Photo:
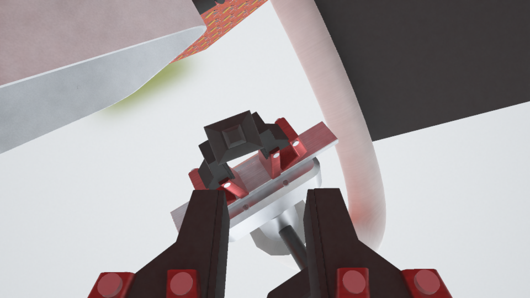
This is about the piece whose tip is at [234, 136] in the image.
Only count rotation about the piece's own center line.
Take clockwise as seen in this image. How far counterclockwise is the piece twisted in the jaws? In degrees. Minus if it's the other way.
-10
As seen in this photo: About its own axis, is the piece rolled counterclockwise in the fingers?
No
